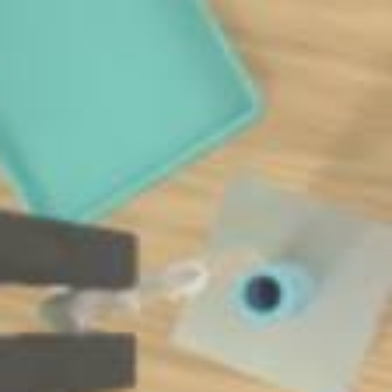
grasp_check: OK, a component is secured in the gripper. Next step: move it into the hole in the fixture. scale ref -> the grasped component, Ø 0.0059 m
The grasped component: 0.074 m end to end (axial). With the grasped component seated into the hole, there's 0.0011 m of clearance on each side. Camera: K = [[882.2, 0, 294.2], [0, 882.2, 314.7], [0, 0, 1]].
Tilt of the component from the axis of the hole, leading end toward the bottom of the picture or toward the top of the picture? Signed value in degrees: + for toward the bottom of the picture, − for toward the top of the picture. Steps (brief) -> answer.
Leading end at (250, 258)
50 mm back along its center line: (143, 292)
If it were straight, that would be at (186, 255)
The difference has a component of 36.6 px toward the bottom of the picture
At about 6.94 px/mm, that's 36.6 / 6.94 = 5.3 mm
Its tail end leans asin(5.3 / 50) = 6° that way, so its leading end points toward the top of the picture
=> -6
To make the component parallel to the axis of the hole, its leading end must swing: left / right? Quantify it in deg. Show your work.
Leading end at (250, 258)
50 mm back along its center line: (143, 292)
If it were straight, that would be at (186, 255)
The difference has a component of 44.8 px left
At about 6.74 px/mm, that's 44.8 / 6.74 = 6.6 mm
Its tail end leans asin(6.6 / 50) = 8° that way, so its leading end points right
=> 8° left
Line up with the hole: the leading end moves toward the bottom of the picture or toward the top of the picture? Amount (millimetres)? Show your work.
Leading end at (250, 258), hole at (262, 294)
Gap along the axis ≈ 8.5 mm
Pushed straight in, it lands at (257, 259)
Its miss has a component of 34.9 px toward the top of the picture
Scale that way ≈ 4.79 px/mm
Offset = 34.9 / 4.79 = 7.3 mm
=> 7.3 mm down
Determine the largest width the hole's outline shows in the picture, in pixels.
39
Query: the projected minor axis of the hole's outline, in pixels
38
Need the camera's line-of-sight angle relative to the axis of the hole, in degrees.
10
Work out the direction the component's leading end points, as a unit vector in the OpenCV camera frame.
[0.26, -0.16, 0.95]
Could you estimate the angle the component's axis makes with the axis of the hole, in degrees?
10
